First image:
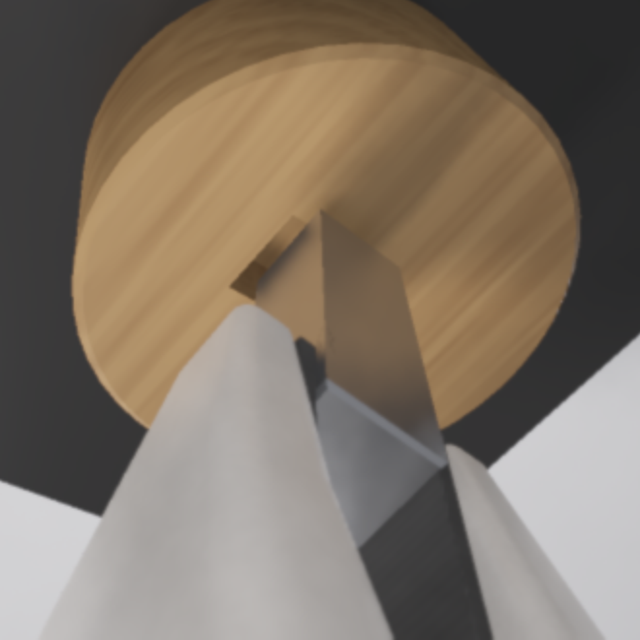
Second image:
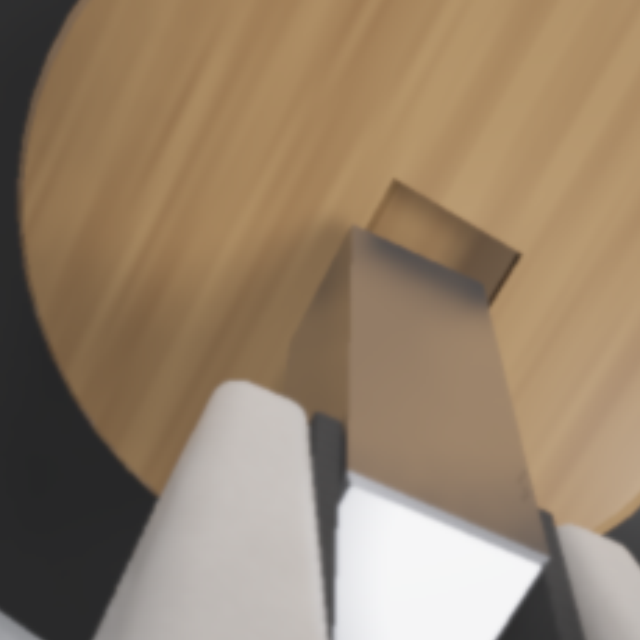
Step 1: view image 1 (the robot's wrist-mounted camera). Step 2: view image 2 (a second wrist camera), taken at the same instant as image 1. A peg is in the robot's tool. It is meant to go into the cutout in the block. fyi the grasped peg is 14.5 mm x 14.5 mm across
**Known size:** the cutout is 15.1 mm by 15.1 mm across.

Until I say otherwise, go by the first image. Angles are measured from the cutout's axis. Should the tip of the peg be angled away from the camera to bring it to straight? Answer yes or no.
no
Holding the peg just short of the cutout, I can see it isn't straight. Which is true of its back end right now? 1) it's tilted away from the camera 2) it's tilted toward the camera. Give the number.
2
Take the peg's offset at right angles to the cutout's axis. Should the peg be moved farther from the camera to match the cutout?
Yes
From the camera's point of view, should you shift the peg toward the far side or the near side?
The far side
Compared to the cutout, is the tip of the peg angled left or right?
Right.
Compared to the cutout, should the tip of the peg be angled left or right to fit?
Left.
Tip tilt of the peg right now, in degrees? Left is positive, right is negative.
-8.0°
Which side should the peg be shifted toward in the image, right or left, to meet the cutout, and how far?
Left, 4.1 mm
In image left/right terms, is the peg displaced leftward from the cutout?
No
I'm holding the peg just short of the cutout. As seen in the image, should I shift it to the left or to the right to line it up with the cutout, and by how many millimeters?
To the left, 4.1 mm
